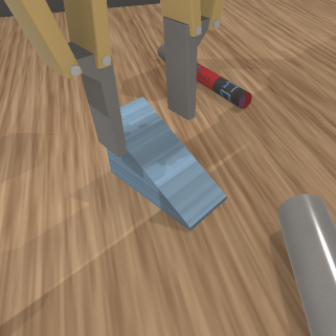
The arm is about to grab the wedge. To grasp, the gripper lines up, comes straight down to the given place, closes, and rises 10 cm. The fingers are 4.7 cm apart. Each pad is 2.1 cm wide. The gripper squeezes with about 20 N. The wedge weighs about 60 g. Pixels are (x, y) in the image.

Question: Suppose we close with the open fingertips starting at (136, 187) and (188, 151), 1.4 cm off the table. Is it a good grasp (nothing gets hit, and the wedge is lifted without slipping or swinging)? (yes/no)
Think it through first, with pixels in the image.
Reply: Way in: clear.
The fingers overlap it by 1.8 cm from their tips.
Width at the pads: 3.4 cm
Once gripped, the pads press on it head-on.
Weight: about 60 g
Center of mass: (153, 159), 0.9 cm horizontally from the middle of where it's gripped
The pads can hold that.
Answer: yes
